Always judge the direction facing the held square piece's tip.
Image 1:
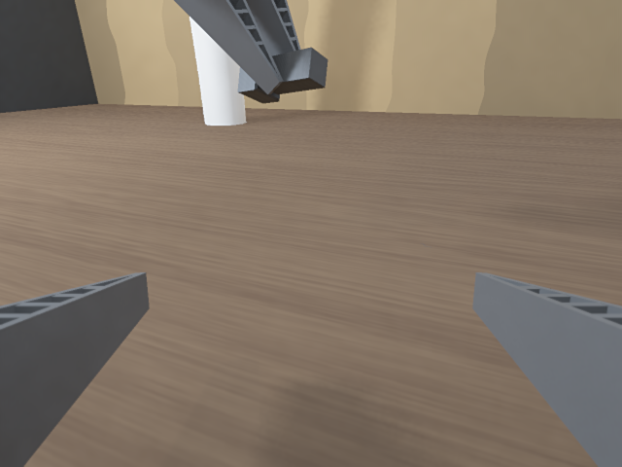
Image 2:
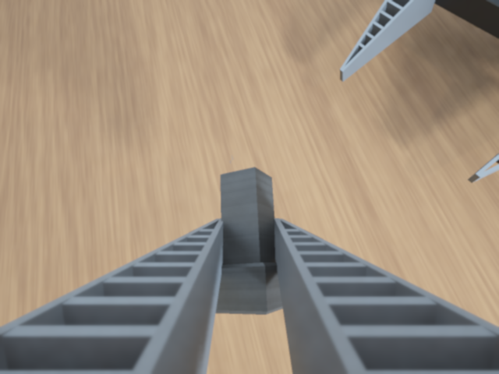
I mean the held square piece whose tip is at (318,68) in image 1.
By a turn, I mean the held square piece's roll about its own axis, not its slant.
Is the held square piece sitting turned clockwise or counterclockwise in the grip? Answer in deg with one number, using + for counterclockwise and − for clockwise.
-27.8
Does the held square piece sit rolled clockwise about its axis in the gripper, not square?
yes
